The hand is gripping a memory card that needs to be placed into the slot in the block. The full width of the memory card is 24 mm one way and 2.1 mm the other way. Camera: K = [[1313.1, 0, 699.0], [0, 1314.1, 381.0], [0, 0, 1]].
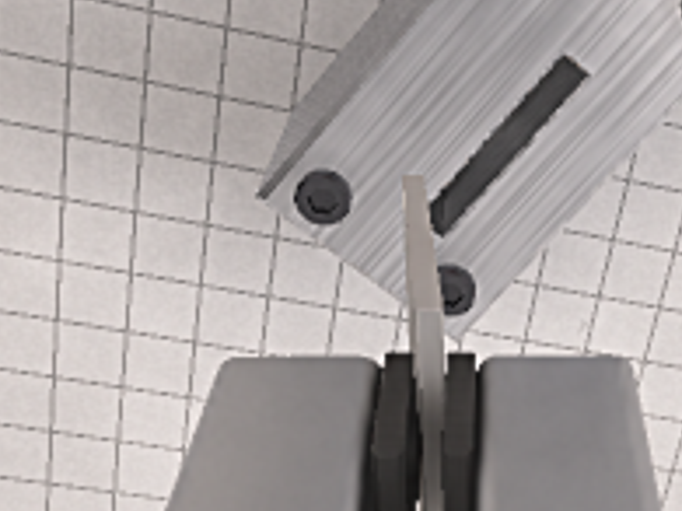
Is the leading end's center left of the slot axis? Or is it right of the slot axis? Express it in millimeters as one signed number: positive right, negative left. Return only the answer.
-8.0
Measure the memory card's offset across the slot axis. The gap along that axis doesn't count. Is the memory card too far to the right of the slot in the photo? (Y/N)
N
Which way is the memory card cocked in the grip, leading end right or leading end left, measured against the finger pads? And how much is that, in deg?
Left, 5.1°
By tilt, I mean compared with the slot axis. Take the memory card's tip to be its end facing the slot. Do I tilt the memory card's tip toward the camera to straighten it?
Yes.
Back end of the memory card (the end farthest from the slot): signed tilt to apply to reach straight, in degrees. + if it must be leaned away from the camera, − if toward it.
2.1°
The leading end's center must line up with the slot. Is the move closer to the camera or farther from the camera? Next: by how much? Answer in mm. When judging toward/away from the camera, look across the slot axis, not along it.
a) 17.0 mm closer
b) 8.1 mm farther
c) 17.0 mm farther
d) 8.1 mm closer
d
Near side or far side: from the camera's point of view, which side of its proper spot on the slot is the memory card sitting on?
Far side
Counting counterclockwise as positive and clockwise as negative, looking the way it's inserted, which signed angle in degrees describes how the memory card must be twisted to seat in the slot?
-40.1°
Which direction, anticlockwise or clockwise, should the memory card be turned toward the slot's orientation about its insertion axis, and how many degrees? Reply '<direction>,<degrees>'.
clockwise,40.1
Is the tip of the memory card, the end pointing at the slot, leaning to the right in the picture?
No
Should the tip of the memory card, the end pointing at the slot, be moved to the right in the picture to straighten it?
Yes
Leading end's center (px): (417, 289)
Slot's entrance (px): (500, 149)
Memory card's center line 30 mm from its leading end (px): (432, 435)
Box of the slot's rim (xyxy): [416, 55, 588, 239]
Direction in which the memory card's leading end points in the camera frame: [-0.23, -0.45, 0.86]
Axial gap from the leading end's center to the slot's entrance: 21.1 mm
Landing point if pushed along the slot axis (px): (426, 212)
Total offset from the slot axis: 11.4 mm
